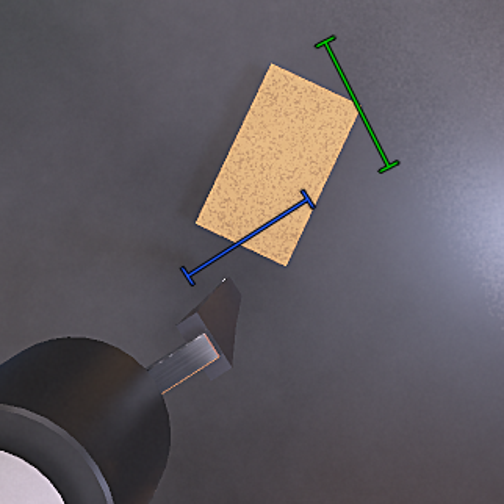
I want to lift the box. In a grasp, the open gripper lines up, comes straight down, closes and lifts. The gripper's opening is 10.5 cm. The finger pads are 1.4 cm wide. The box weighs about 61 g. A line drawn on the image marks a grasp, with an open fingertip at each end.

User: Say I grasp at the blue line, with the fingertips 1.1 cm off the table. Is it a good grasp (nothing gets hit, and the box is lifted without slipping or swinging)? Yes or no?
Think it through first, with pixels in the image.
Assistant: Open fingertips: [187, 276] and [307, 199]
Way in: a finger hits the box at [313, 208].
Answer: No
